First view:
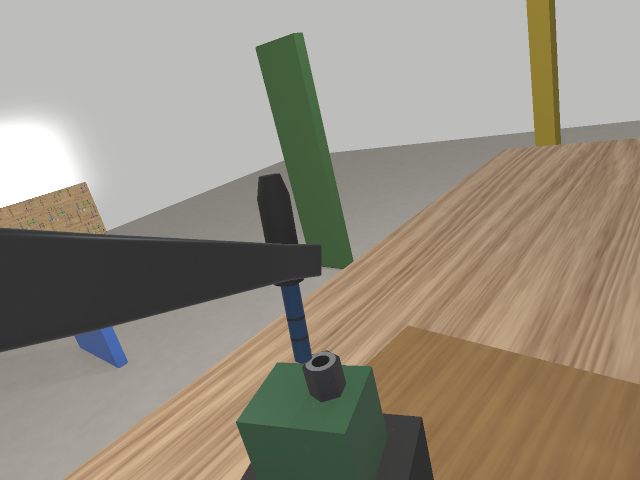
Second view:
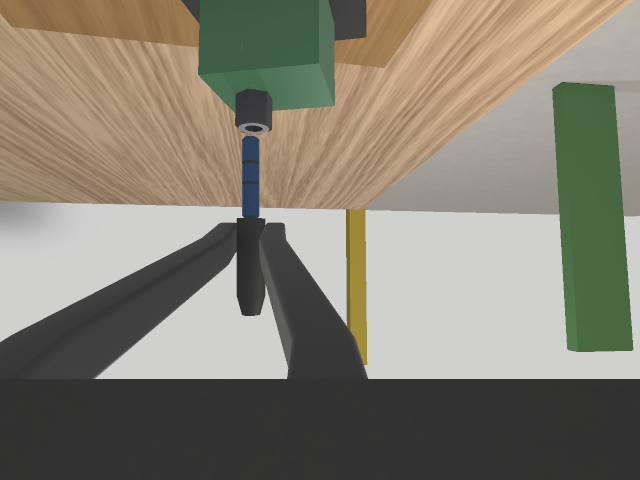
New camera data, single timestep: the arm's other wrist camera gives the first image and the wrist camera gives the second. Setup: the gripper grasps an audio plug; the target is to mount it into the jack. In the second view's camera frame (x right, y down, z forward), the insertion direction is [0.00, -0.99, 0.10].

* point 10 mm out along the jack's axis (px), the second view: [253, 153]
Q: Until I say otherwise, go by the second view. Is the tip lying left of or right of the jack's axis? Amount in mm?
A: left, 1.1 mm
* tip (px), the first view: [303, 360]
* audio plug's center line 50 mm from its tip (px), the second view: [251, 272]
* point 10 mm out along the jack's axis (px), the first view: [314, 338]
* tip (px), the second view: [250, 137]
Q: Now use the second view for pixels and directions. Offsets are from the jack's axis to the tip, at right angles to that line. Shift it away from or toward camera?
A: Away
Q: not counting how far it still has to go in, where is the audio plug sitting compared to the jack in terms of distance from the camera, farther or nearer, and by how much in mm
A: nearer, 8.3 mm
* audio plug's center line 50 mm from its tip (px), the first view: [278, 223]
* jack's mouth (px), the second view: [253, 128]
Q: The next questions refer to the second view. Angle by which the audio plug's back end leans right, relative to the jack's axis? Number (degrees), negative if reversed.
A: +1
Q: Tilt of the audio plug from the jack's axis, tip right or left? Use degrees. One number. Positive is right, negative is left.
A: -1
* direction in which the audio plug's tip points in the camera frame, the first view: [0.16, 0.96, 0.24]
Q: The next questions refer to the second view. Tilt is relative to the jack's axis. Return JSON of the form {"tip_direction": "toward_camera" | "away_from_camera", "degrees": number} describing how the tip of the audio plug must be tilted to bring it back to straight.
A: {"tip_direction": "away_from_camera", "degrees": 7}
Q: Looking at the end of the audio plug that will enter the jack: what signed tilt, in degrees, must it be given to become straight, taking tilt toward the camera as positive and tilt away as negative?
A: -7°
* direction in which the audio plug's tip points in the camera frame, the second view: [0.00, -1.00, -0.02]
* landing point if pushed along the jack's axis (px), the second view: [250, 120]
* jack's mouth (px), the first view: [320, 361]
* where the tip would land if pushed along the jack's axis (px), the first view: [308, 375]
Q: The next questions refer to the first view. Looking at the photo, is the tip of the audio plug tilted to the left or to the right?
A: To the left.
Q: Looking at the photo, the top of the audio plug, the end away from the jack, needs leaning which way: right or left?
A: left
